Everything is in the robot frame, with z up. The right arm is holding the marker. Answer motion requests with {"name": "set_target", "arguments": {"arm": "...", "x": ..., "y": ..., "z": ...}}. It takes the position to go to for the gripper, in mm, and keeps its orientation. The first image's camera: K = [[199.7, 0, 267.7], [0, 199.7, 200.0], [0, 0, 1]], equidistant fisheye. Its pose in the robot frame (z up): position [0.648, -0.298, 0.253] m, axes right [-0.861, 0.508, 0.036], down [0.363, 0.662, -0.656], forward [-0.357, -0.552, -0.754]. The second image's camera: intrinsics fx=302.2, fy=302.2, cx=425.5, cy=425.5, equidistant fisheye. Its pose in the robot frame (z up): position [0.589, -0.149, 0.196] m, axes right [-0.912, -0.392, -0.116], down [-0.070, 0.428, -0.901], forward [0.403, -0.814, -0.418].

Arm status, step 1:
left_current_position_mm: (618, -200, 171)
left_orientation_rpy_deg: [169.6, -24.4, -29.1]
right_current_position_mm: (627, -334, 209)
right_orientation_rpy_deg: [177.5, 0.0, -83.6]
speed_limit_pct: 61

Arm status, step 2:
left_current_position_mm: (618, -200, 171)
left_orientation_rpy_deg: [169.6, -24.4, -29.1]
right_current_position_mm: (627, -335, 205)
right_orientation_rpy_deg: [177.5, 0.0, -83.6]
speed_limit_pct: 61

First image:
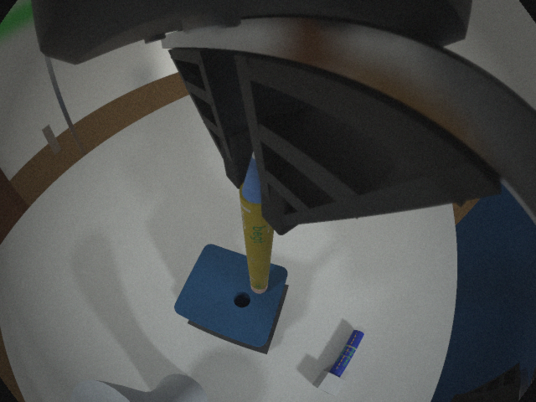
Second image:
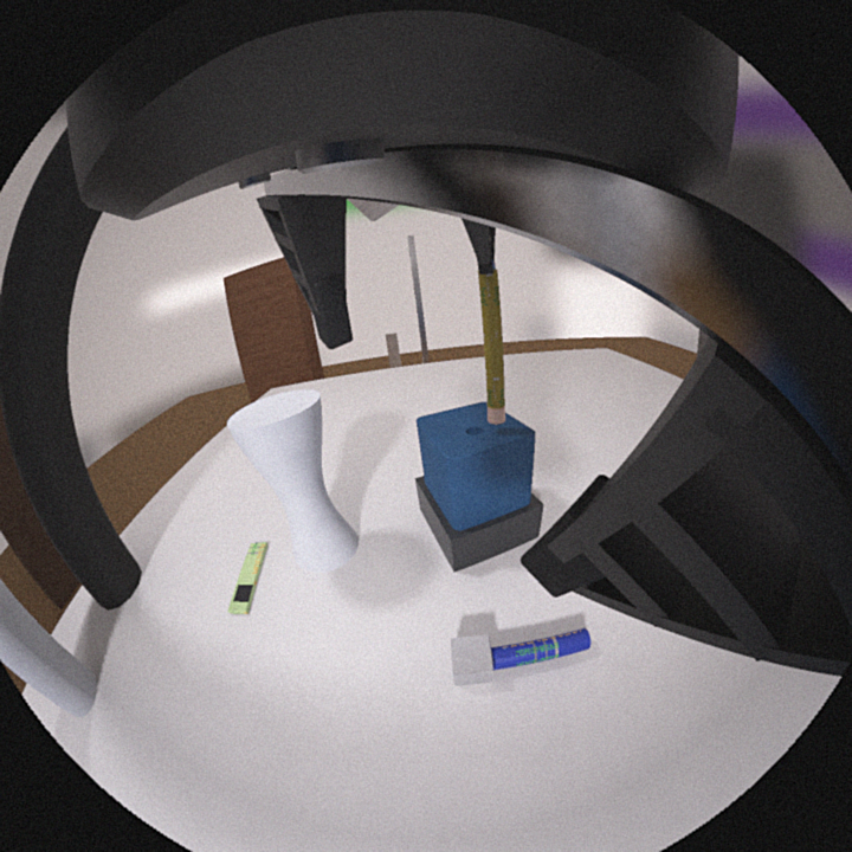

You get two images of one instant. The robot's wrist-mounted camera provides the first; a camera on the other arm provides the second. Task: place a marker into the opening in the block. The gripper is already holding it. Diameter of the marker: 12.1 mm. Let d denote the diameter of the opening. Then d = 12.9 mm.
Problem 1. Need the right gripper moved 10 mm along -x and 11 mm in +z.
{"name": "set_target", "arguments": {"arm": "right", "x": 617, "y": -335, "z": 216}}
